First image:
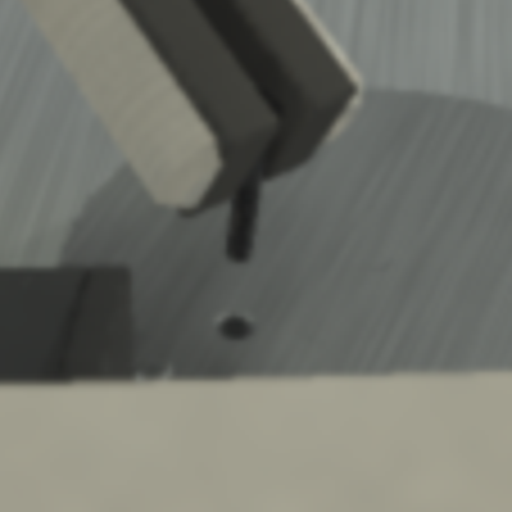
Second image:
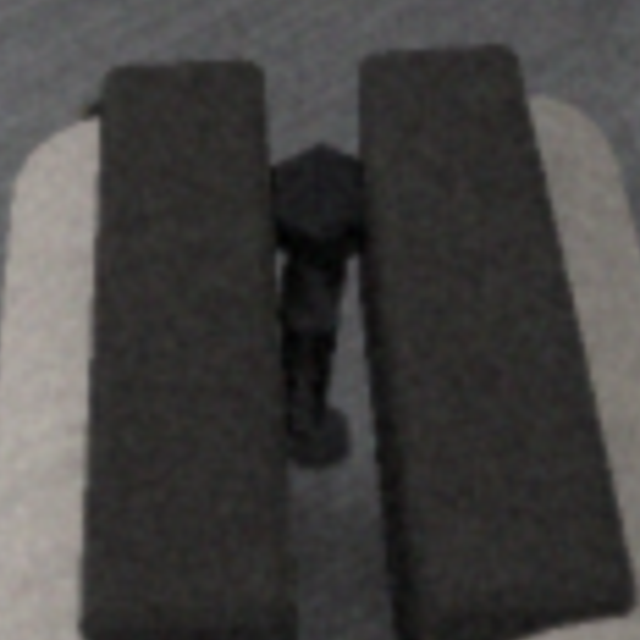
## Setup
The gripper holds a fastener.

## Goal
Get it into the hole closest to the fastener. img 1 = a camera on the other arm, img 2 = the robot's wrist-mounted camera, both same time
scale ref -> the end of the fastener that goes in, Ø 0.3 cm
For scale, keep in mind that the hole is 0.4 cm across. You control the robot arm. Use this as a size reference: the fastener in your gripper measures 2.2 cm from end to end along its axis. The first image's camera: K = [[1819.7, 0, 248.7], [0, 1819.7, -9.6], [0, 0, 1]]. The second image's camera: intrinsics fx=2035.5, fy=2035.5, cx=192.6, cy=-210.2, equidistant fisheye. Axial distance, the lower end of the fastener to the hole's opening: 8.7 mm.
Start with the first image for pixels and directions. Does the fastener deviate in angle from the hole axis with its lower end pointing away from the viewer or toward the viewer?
Away

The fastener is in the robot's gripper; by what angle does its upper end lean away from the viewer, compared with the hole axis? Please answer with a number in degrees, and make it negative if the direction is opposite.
-7

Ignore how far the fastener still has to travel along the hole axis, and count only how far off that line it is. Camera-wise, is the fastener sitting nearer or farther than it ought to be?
farther

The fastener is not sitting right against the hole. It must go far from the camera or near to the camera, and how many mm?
Near to the camera, by 1.9 mm.
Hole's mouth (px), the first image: [235, 325]
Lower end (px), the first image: [238, 253]
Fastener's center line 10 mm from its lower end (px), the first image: [247, 189]
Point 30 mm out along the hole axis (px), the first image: [252, 105]
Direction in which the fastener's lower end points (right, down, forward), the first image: [-0.10, 0.77, 0.63]
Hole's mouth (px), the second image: [315, 433]
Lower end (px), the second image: [296, 414]
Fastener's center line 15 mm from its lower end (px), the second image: [314, 274]
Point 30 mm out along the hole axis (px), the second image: [321, 223]
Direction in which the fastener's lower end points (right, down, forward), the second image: [-0.01, 0.67, 0.74]
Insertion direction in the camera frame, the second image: [0.05, 0.58, 0.82]
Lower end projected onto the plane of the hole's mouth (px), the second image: [296, 461]
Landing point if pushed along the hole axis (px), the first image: [233, 313]

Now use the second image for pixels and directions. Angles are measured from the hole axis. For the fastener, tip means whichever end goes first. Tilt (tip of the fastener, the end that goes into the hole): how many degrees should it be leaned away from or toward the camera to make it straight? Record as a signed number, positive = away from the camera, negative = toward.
7°
